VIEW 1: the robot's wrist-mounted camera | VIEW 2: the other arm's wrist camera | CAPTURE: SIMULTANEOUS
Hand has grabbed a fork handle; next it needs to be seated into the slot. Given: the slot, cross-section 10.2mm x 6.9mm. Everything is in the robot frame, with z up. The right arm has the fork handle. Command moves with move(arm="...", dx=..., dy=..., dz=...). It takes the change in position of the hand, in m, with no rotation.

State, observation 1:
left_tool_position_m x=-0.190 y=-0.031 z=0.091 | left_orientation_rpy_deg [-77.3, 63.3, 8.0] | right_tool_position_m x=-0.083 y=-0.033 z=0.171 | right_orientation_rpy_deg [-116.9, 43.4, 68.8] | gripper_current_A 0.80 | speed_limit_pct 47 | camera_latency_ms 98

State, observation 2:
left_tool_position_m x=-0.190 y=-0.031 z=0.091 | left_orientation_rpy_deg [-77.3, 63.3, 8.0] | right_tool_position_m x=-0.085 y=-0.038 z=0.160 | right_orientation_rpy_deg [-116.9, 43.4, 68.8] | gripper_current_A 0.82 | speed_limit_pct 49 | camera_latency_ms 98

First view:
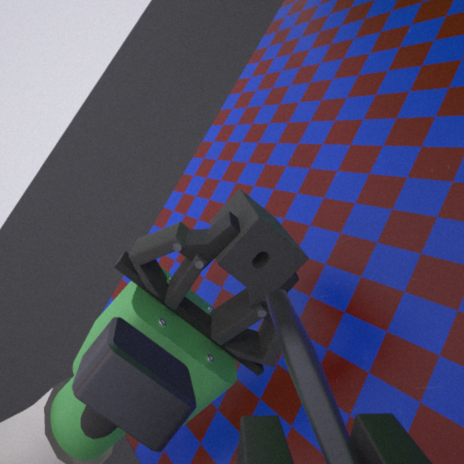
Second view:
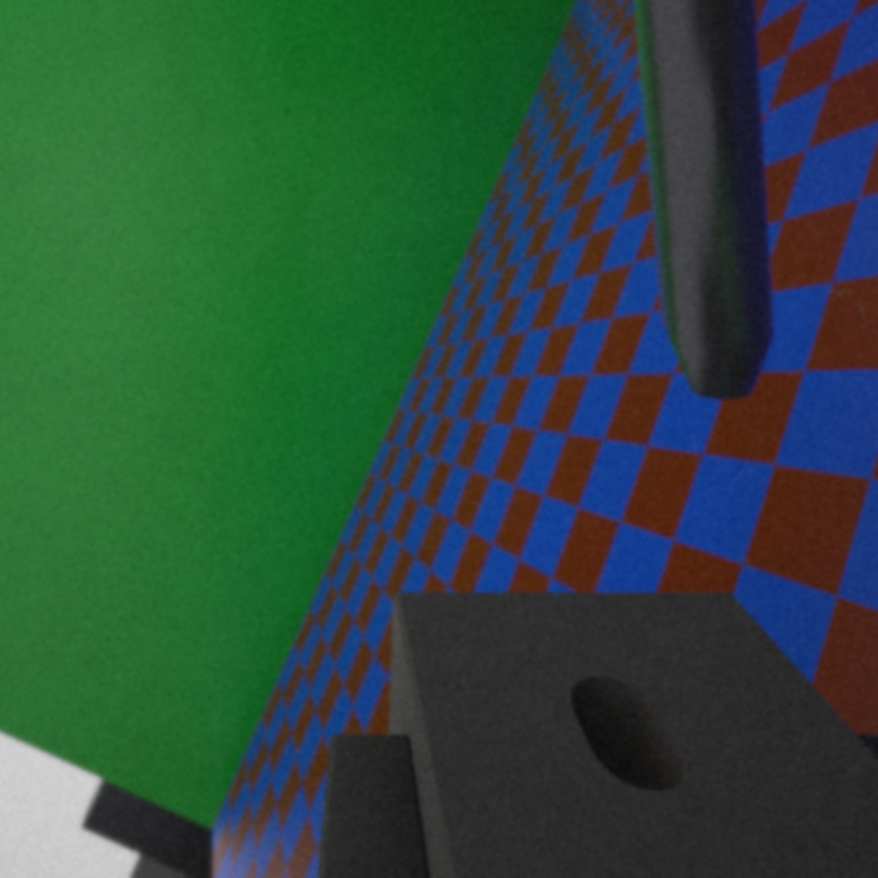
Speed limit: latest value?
49%
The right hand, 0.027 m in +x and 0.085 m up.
move(arm="right", dx=0.027, dy=0.000, dz=0.085)
